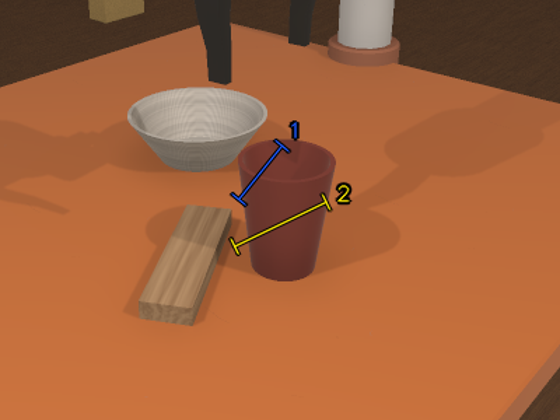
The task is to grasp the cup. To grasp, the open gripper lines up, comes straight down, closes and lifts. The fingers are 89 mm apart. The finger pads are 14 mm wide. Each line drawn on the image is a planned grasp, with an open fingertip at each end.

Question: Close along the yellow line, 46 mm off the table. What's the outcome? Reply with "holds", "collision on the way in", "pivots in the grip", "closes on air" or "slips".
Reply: collision on the way in
